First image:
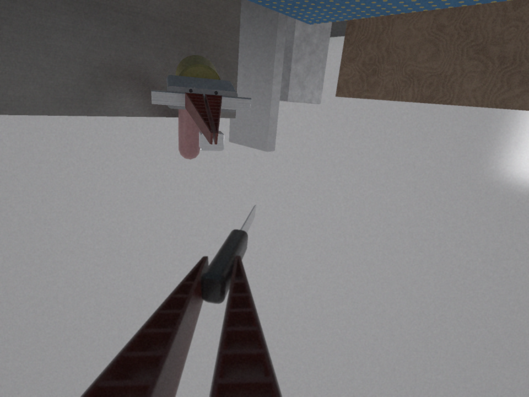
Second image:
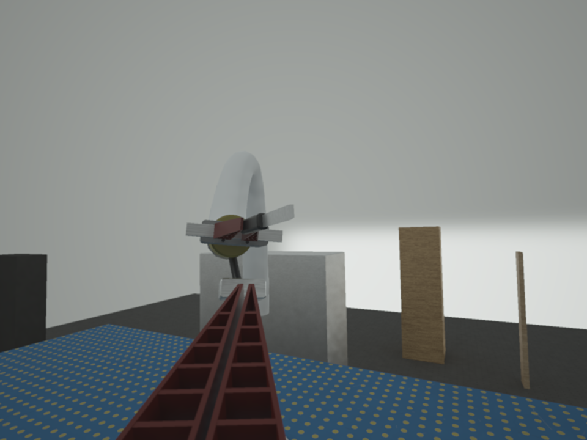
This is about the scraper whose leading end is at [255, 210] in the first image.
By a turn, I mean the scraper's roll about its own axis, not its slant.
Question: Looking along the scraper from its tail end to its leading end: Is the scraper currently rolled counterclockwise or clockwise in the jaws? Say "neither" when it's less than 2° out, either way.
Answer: clockwise

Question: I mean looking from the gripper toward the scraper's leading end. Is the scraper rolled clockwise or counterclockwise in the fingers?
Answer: clockwise

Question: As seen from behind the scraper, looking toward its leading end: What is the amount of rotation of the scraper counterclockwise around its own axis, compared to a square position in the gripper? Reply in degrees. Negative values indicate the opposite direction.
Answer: -7
